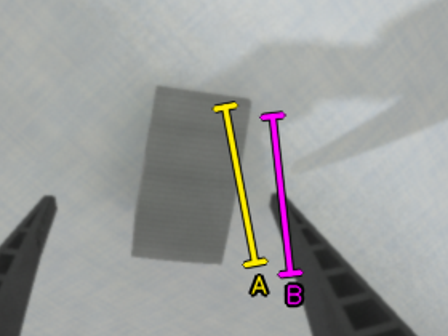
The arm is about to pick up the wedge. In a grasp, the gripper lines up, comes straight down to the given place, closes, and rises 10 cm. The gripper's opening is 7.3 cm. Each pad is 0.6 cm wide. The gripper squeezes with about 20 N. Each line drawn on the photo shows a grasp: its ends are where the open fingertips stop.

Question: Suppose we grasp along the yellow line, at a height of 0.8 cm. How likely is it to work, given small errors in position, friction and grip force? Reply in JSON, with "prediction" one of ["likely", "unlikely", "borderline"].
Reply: {"prediction": "unlikely"}
